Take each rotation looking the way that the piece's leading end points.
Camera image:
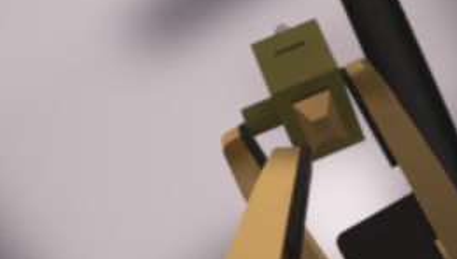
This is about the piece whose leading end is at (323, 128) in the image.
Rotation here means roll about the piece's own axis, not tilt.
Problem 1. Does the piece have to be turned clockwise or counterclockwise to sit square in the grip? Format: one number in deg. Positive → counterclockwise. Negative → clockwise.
-8
